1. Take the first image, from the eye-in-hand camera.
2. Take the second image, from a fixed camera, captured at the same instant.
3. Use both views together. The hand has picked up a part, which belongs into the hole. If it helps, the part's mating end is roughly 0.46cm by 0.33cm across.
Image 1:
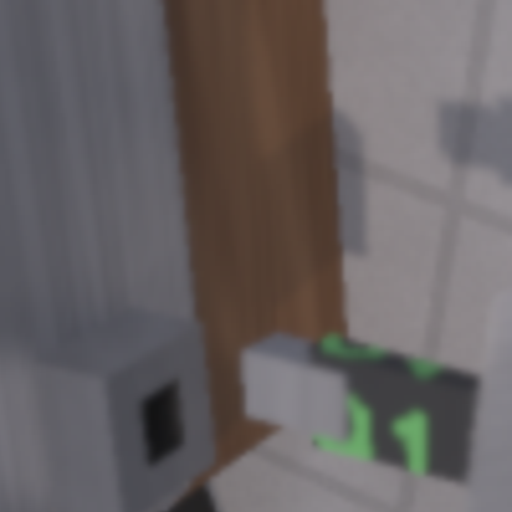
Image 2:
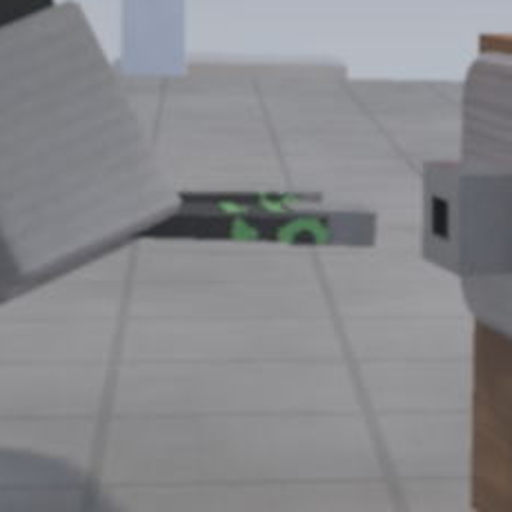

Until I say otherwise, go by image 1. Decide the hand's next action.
Swing the part's rear end 2.3° to the far side, pivoting on its tip. Roll it 2.6° counterclockwise, as seen from its rear end. Shift the part 4.7 mm toward the bottom of the picture and 3.4 mm to the far side. Then guide it straight in.

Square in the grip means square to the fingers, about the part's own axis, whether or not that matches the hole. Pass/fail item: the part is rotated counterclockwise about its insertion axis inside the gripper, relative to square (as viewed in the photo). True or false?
False
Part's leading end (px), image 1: [260, 373]
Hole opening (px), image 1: [163, 423]
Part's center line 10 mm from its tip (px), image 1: [387, 407]
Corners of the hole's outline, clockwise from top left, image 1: [139, 400], [177, 377], [185, 444], [147, 469]
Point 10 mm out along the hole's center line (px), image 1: [284, 454]
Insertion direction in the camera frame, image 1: [-0.91, -0.17, 0.38]
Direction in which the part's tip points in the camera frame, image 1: [-0.89, -0.18, 0.42]
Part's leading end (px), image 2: [369, 225]
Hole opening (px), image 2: [440, 217]
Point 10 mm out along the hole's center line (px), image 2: [341, 220]
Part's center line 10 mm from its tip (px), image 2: [264, 222]
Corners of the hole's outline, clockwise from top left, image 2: [432, 194], [449, 201], [448, 241], [431, 233]
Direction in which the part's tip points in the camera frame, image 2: [0.91, 0.00, 0.42]
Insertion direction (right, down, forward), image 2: [0.91, -0.05, 0.41]
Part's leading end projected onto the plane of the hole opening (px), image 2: [459, 222]
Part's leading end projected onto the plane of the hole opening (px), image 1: [150, 348]

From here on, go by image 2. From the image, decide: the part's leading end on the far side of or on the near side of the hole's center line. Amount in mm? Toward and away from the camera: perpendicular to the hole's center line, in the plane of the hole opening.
5.8 mm to the near side
